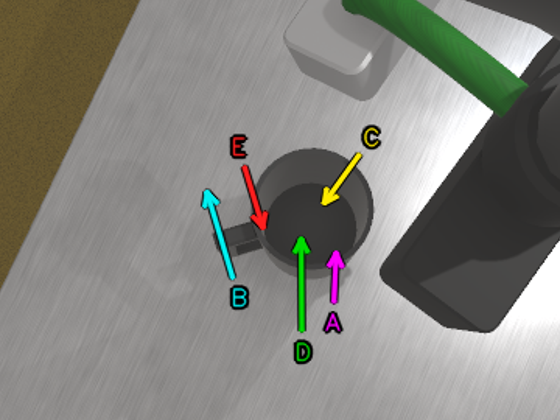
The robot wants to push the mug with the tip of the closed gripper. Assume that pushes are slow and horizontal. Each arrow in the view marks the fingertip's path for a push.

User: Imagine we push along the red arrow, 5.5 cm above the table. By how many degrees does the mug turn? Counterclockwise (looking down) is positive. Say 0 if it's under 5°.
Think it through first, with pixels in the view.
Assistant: The push goes from (244, 167) to (262, 227).
In the view, it goes mostly down.
The center of mass is at (302, 223).
The push's line passes left of the center of mass.
Pushing down, left of the center of mass, turns it counterclockwise.
Answer: 21
